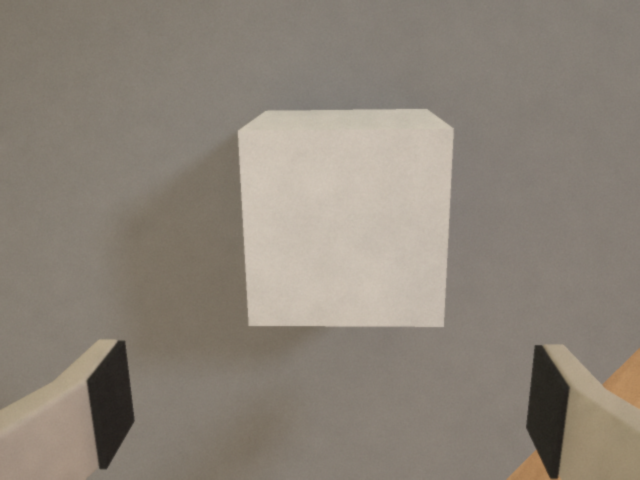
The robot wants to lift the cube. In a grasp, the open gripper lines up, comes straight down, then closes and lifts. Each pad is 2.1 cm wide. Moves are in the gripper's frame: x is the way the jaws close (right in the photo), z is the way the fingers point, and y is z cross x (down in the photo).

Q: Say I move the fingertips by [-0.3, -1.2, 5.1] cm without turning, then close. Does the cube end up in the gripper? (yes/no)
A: yes

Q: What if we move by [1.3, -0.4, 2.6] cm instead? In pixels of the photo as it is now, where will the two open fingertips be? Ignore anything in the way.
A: [211, 315] and [552, 318]

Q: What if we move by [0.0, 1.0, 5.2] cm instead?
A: [191, 322] and [477, 324]
